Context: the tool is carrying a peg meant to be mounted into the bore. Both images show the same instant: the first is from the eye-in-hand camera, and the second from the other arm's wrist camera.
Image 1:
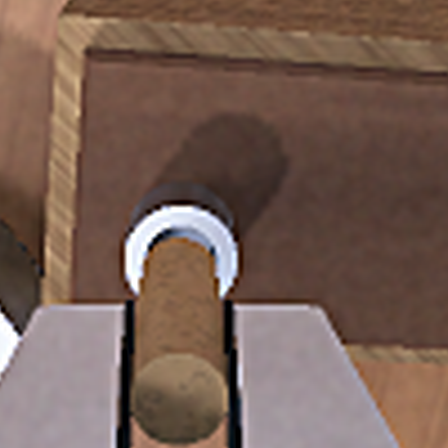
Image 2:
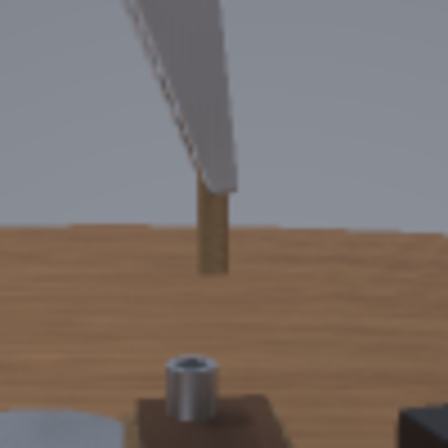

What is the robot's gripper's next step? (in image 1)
Move the peg 4.0 mm down in the image. Then slide it straight in.
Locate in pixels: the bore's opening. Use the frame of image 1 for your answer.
[181, 260]
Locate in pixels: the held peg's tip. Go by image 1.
[179, 275]
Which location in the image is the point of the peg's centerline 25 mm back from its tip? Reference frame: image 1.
[179, 380]
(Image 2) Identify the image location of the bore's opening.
[191, 364]
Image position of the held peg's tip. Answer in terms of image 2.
[212, 272]
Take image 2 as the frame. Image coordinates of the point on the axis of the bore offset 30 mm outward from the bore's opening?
[192, 219]
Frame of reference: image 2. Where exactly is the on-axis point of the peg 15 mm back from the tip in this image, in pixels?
[213, 198]
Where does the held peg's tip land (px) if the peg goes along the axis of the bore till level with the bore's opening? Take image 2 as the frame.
[211, 362]
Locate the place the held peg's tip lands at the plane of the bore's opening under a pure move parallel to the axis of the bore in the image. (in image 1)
[179, 218]
